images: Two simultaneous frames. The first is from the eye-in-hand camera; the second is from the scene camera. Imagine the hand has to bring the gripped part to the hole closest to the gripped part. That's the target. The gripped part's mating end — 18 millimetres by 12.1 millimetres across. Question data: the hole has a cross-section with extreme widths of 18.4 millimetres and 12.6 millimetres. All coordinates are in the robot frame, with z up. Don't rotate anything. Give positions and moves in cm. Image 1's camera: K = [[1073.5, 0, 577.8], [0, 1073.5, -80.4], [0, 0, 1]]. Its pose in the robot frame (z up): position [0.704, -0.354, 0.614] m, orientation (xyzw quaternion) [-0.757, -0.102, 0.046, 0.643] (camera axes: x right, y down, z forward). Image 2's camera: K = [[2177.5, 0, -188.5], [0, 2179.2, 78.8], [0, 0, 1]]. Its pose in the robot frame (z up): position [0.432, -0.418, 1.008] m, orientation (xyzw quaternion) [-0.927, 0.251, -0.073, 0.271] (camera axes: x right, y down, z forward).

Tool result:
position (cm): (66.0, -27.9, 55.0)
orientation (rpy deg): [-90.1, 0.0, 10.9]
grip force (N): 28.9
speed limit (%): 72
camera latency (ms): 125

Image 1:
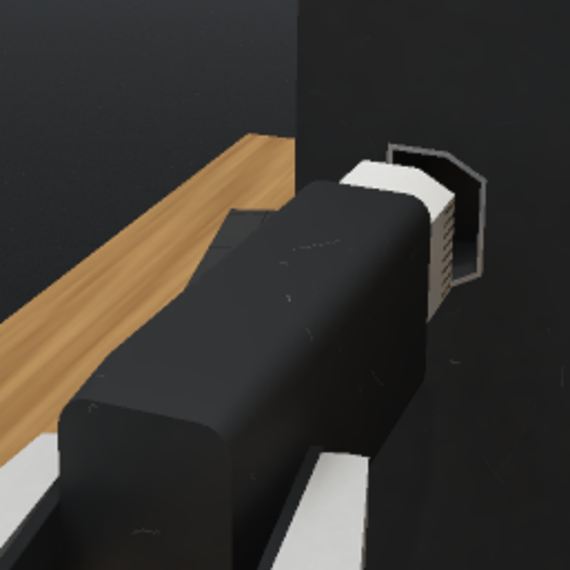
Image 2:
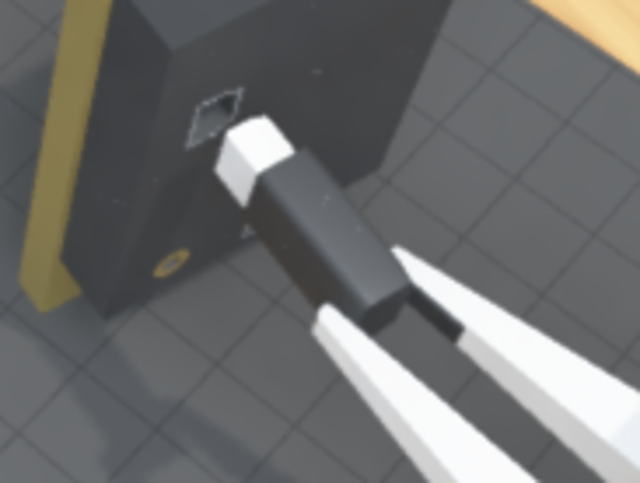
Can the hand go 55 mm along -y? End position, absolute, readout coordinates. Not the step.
(66.0, -33.4, 55.0)
